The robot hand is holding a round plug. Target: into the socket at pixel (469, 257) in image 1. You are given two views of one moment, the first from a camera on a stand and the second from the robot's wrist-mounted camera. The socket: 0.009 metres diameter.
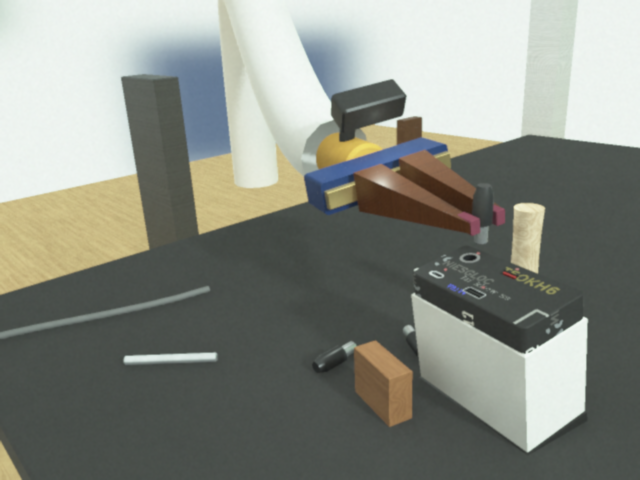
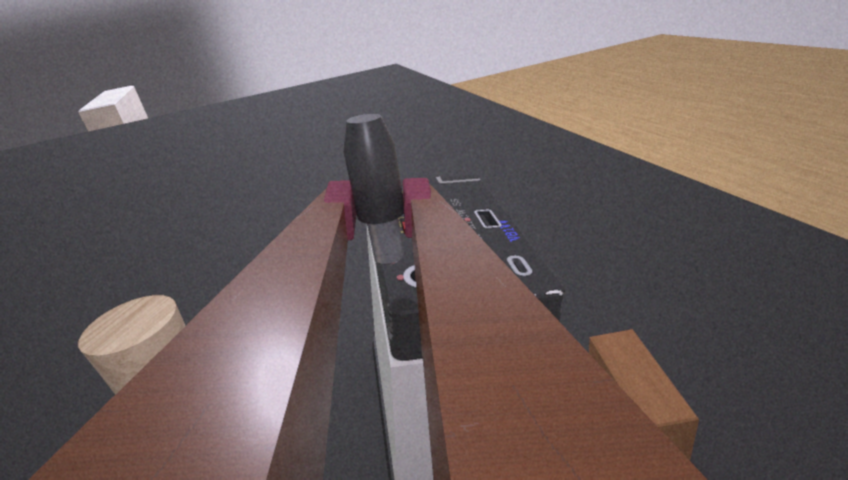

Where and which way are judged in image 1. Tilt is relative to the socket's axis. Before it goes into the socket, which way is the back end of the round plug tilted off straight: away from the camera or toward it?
The back end is tilted 3° away from the camera.
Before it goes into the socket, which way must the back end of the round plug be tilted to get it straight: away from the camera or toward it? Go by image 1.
The back end must be tilted 3° toward the camera.
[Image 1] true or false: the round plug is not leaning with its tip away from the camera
true
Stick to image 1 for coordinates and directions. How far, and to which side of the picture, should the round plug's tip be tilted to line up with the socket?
6° to the right
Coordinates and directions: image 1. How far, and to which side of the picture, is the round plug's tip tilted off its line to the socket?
6° to the left
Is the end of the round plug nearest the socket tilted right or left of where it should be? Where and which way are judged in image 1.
left
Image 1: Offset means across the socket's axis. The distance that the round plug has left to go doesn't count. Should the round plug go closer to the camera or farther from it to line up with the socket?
Closer
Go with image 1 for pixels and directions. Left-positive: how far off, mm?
-7.2 mm
